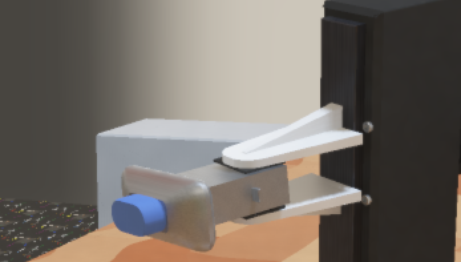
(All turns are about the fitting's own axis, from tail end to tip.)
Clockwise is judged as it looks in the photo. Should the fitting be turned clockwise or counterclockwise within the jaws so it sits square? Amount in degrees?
Clockwise, 7°
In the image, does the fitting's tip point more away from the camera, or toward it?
Toward
